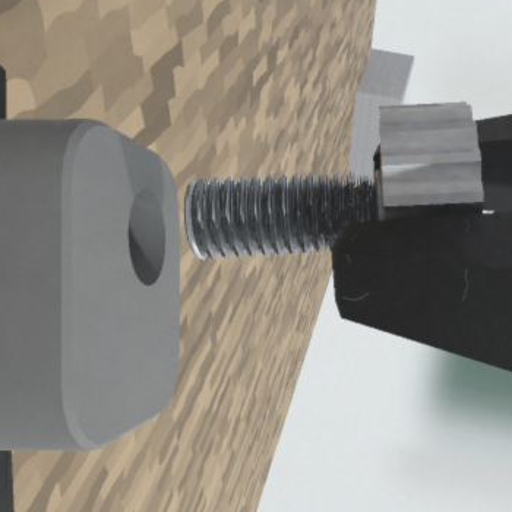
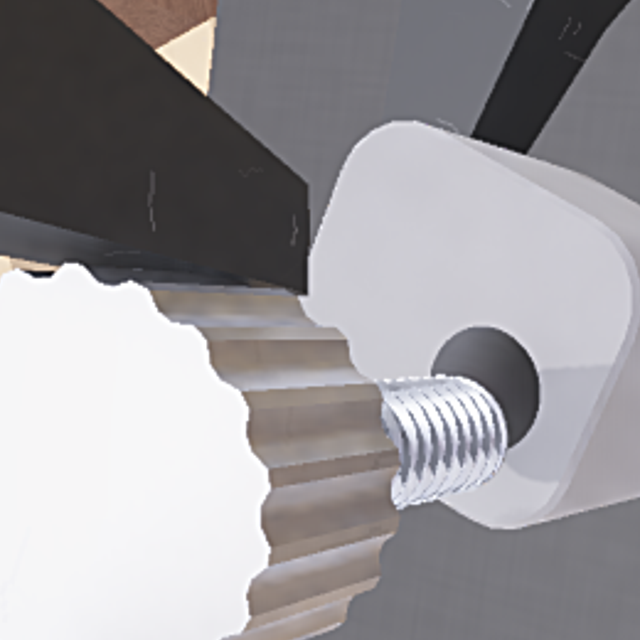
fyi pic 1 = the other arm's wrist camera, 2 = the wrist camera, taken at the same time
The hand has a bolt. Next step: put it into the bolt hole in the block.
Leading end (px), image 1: (196,219)
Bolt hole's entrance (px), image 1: (148,237)
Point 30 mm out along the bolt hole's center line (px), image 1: (407,236)
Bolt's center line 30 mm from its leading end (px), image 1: (445,207)
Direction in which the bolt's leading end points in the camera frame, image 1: [-1.00, 0.04, 0.02]
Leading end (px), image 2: (458,433)
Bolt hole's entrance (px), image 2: (484,390)
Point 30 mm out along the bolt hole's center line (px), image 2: (169,403)
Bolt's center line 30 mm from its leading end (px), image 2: (124,483)
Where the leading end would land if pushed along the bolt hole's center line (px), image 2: (493,430)
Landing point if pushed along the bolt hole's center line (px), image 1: (157,219)

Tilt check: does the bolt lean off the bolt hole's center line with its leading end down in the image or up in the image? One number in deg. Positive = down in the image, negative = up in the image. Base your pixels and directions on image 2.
-2

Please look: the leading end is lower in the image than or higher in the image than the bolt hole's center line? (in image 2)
Lower

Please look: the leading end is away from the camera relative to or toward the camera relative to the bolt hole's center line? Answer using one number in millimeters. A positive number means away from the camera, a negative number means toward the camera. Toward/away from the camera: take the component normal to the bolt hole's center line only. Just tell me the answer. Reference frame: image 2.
-1

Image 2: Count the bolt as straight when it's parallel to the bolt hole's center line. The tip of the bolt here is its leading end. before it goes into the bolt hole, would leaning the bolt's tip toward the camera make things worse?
no

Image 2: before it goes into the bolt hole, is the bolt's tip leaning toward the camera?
no

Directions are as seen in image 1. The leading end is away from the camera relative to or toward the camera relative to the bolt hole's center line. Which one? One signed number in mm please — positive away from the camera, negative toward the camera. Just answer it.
3

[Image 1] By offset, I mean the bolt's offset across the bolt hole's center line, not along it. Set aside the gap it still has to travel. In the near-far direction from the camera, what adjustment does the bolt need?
Move it nearer the camera.
